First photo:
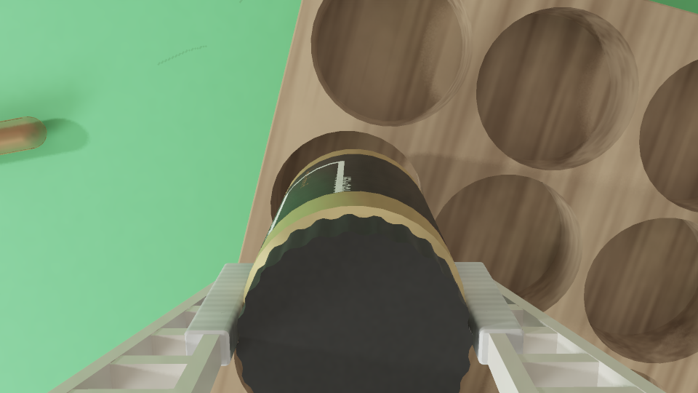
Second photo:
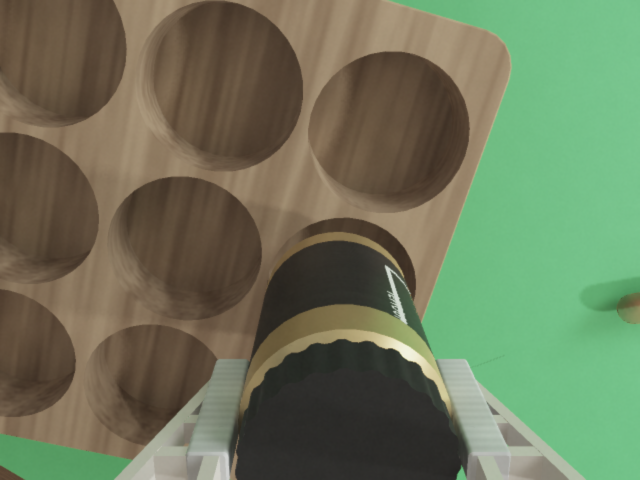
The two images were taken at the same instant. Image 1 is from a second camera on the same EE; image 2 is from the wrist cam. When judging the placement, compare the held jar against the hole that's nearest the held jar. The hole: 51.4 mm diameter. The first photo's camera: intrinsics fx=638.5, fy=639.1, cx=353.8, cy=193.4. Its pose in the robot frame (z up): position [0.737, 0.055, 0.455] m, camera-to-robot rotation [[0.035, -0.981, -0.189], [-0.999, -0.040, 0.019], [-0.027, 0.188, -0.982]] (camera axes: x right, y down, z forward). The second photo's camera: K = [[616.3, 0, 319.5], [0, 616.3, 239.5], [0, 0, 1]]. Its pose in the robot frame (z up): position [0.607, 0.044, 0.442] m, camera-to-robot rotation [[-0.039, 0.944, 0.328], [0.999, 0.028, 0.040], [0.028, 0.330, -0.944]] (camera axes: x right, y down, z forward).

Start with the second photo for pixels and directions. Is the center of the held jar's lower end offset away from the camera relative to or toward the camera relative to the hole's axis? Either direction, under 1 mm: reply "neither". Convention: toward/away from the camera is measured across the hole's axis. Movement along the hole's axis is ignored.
toward
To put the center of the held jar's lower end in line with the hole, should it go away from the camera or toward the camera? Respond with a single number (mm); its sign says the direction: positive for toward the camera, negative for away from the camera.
-1.8
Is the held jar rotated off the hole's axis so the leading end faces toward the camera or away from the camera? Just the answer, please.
away
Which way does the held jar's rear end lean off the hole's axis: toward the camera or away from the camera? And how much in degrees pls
toward, 2°
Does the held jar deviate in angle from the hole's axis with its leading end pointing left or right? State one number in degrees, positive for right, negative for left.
1
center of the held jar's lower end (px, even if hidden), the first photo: [353, 219]
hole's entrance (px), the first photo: [347, 208]
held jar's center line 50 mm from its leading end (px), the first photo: [354, 275]
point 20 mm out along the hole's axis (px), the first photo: [345, 222]
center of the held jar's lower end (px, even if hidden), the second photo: [336, 297]
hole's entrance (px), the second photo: [341, 288]
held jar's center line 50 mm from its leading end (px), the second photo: [341, 374]
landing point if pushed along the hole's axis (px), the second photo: [334, 284]
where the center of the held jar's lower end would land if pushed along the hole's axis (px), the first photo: [354, 212]
